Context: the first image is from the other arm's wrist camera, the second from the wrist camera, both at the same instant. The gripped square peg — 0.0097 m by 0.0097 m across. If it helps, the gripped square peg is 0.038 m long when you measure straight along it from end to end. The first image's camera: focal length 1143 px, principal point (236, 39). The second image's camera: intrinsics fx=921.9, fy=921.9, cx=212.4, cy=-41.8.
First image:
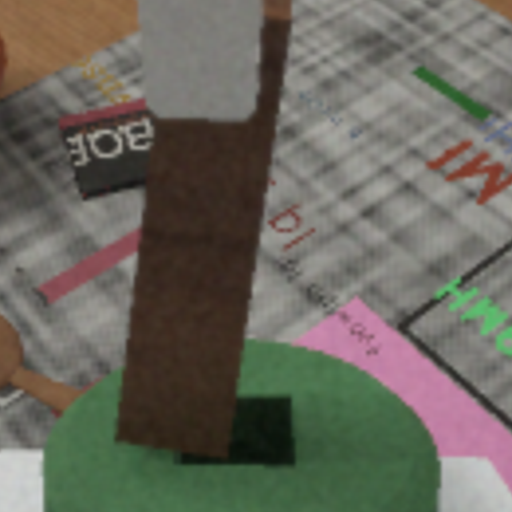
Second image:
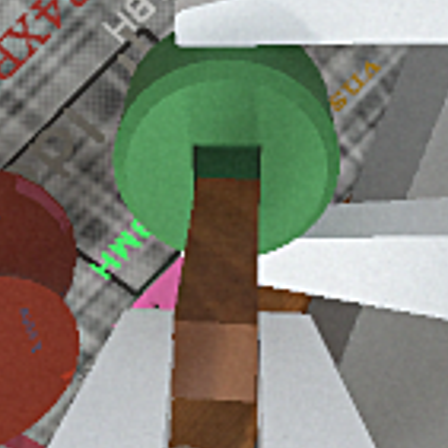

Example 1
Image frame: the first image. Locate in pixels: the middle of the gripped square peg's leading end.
(175, 418)
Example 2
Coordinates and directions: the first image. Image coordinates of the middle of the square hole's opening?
(235, 428)
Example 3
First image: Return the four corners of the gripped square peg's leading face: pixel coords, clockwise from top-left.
(129, 383), (232, 397), (227, 458), (114, 442)
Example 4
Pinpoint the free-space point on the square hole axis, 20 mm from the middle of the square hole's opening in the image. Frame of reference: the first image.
(237, 221)
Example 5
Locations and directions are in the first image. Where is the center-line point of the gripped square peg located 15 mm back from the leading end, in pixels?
(197, 263)
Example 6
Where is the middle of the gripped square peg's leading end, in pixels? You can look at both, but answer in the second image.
(227, 207)
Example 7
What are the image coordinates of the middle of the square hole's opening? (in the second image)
(227, 174)
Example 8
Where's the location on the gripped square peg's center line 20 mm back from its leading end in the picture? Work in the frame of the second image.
(221, 276)
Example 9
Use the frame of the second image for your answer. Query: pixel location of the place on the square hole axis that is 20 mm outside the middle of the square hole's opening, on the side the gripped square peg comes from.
(226, 255)
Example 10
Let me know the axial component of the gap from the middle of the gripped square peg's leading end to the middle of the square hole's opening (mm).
1
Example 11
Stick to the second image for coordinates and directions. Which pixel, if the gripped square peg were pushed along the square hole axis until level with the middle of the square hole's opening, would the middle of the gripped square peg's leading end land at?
(227, 204)
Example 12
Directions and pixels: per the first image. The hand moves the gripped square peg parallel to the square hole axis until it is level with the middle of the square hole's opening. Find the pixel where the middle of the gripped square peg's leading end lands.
(176, 428)
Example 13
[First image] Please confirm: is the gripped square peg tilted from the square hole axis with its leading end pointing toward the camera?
yes
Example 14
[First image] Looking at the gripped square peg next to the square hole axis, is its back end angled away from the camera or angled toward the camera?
away
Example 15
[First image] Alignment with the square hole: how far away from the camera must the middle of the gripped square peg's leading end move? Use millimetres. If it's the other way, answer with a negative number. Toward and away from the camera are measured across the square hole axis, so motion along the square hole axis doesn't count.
0
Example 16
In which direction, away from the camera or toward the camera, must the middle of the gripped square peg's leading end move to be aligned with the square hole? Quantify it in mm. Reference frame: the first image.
0 mm
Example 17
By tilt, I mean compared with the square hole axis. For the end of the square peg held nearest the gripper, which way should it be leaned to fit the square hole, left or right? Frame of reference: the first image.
left
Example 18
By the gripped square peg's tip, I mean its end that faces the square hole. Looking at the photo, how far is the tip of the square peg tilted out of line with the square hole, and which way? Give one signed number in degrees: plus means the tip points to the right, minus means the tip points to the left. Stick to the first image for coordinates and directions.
-7°
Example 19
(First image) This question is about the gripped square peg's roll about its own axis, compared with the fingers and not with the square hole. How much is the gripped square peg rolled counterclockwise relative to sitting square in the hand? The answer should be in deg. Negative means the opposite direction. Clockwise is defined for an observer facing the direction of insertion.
0
